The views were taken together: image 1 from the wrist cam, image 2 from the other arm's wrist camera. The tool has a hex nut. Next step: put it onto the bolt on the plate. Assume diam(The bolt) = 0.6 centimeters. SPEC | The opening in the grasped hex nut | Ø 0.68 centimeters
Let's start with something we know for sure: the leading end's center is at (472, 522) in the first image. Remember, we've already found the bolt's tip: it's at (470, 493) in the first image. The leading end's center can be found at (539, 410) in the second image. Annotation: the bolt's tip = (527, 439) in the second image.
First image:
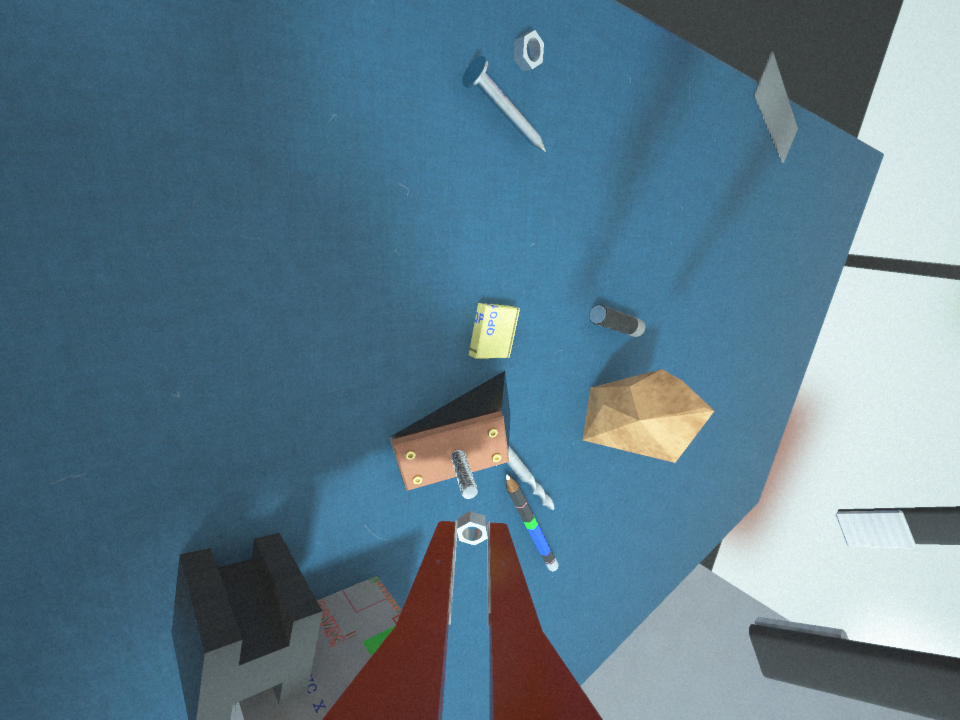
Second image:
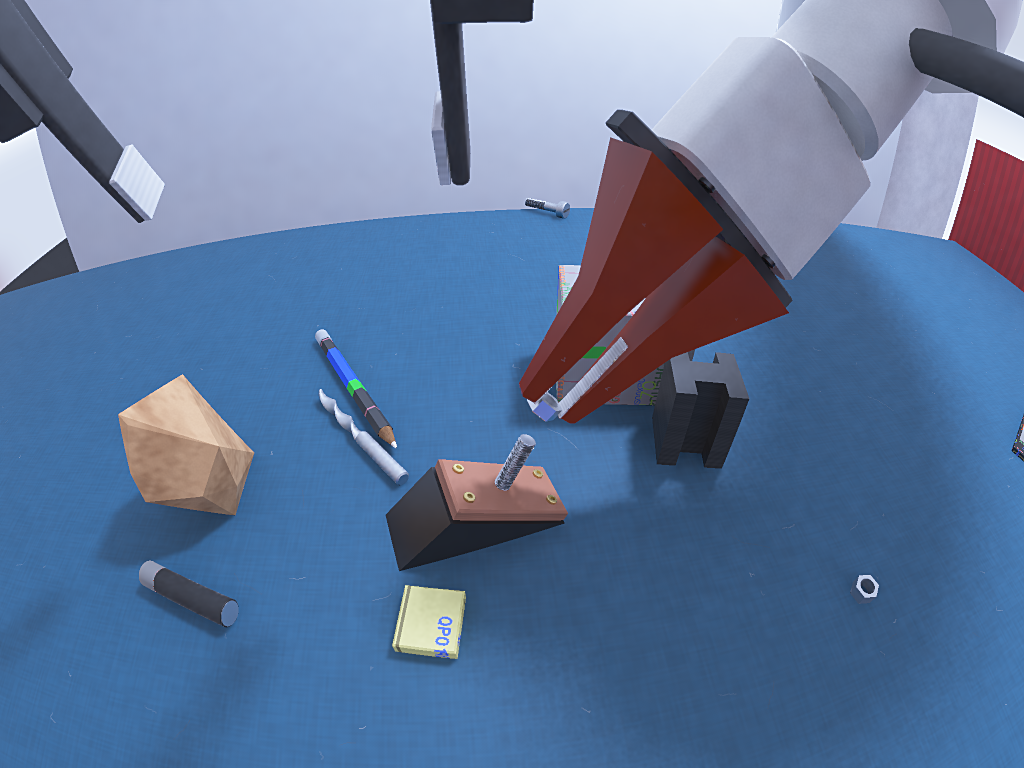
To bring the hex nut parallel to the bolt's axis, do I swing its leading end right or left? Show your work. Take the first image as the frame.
Leading end at (472, 522)
10 mm back along its center line: (471, 545)
If it were straight, that would be at (479, 545)
The difference has a component of 7.7 px left
At about 3.11 px/mm, that's 7.7 / 3.11 = 2.5 mm
Its rear end leans asin(2.5 / 10) = 14° that way, so its leading end points right
So: Left

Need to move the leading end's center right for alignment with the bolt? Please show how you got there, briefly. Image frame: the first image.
Leading end at (472, 522), bolt at (470, 493)
Gap along the axis ≈ 9.0 mm
Pushed straight on, it lands at (466, 502)
Its miss has a component of 5.9 px left
Scale that way ≈ 2.79 px/mm
Offset = 5.9 / 2.79 = 2.1 mm
So: Yes

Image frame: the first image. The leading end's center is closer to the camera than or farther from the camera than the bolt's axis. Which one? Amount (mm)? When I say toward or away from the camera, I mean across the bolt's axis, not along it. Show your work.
The first image: leading end at (472, 522), bolt at (470, 493)
The second image: leading end at (539, 410), bolt at (527, 439)
Let g be the gap along the axis, d the offset away from the first image's camera, and s the offset to the right in the first image
s ≈ -2.1 mm
In the first image it looks 9.4 mm out along the axis: 0.72 g + 0.69 d + 0.01 s = 9.4
In the second image it looks -1.4 mm across the axis (right is positive): -0.7 d - 0.72 s = -1.4
Solving: g = 9.1 mm, d = 4.2 mm
So: 4.2 mm farther

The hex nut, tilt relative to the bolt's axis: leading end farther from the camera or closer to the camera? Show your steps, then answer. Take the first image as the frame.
Leading end at (472, 522)
10 mm back along its center line: (471, 545)
If it were straight, that would be at (479, 545)
The difference has a component of 1.4 px closer to the camera
At about 2.02 px/mm, that's 1.4 / 2.02 = 0.7 mm
Its rear end leans asin(0.7 / 10) = 4° that way, so its leading end points farther from the camera
So: Farther
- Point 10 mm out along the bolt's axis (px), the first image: (476, 514)
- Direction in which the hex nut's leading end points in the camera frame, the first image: [0.01, -0.47, 0.88]
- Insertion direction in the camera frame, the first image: [-0.25, -0.47, 0.85]
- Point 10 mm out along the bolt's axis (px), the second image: (541, 416)
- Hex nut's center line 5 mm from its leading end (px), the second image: (549, 400)
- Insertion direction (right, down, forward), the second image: [-0.40, 0.80, 0.45]
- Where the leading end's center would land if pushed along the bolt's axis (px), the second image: (527, 431)
